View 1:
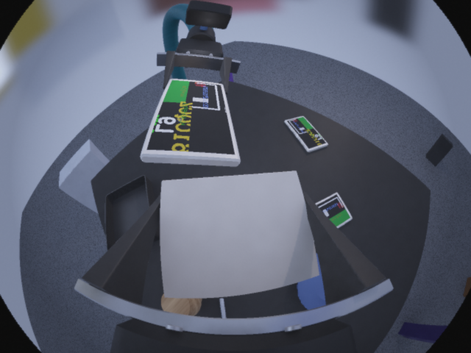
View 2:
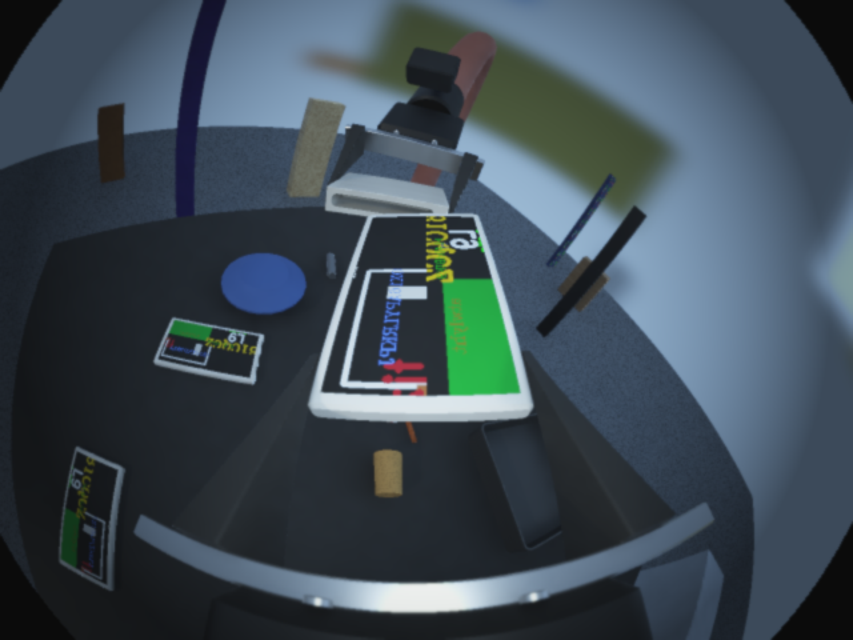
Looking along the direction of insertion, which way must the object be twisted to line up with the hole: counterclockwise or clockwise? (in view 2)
clockwise
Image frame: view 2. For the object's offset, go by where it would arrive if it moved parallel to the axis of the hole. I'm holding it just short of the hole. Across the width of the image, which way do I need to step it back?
To the left.
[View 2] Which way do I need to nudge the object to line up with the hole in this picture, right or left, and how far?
Left, 28 mm
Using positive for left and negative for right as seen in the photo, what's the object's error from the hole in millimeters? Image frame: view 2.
-28 mm
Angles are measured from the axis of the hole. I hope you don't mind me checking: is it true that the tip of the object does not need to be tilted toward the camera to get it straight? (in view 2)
Yes
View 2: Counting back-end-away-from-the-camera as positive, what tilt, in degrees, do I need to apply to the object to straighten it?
-8 degrees
